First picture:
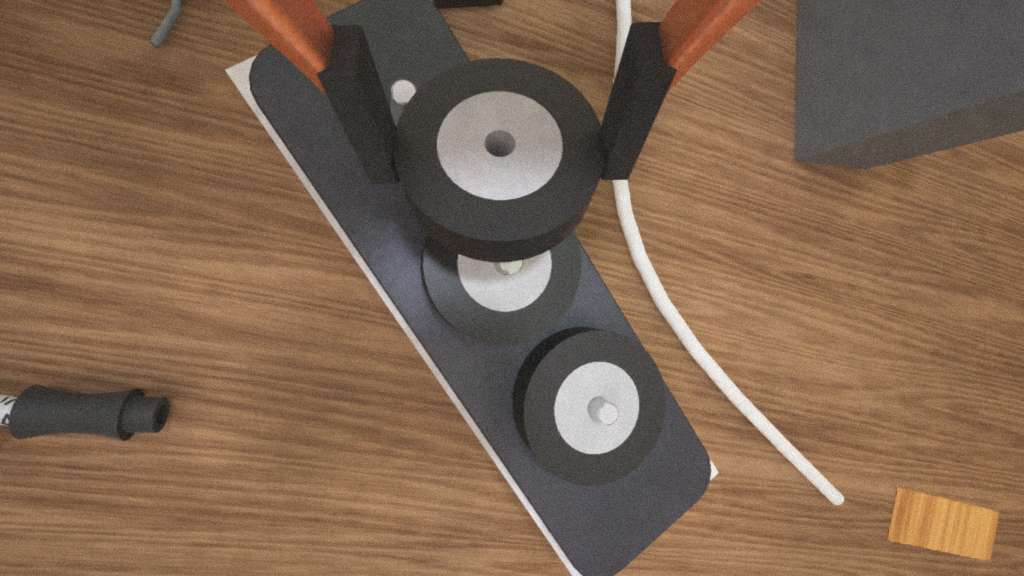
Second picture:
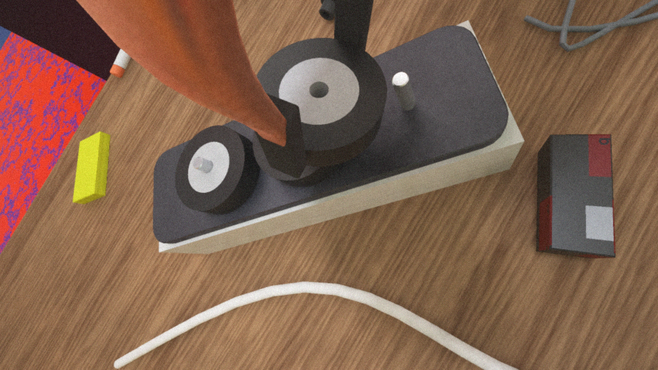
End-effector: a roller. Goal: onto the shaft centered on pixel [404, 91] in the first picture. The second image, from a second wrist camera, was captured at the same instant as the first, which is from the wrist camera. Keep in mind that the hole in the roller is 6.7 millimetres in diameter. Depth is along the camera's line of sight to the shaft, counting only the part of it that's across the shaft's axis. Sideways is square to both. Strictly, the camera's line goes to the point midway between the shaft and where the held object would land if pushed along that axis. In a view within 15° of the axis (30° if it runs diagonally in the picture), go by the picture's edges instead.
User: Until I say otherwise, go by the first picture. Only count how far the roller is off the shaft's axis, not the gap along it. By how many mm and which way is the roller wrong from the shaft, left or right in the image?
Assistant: 28.5 mm right

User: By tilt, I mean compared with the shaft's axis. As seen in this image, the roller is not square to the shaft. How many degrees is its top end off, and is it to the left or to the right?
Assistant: 17 degrees, to the left

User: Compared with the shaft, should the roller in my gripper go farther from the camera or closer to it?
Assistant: It should go farther from the camera.

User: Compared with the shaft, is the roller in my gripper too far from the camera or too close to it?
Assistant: It's too close to the camera.

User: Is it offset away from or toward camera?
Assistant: Toward

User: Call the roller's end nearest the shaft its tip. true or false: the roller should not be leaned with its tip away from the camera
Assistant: false

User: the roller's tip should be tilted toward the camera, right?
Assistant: no
